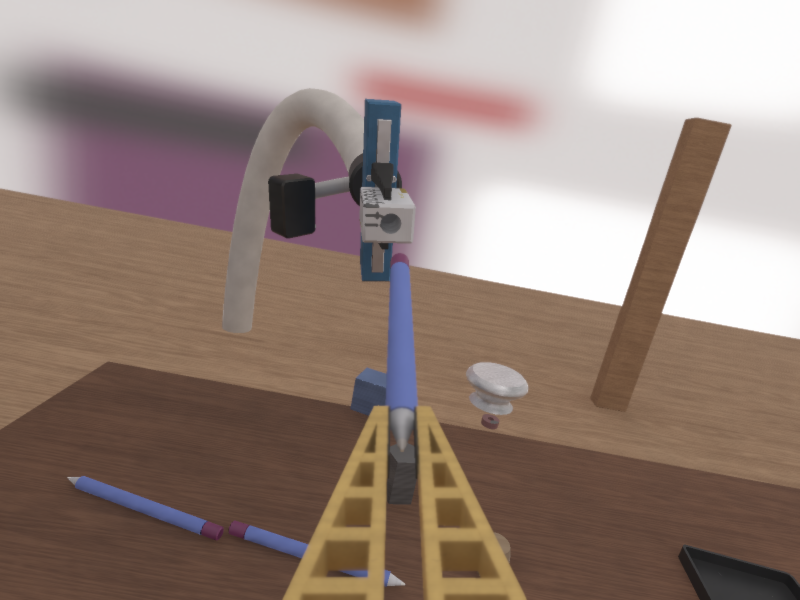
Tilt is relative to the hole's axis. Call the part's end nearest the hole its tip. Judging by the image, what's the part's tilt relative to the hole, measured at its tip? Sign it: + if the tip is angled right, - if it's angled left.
6.3°

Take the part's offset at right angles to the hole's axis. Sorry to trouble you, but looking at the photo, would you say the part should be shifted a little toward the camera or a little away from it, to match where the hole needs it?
toward

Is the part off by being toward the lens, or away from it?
Away from the lens, 7 mm.
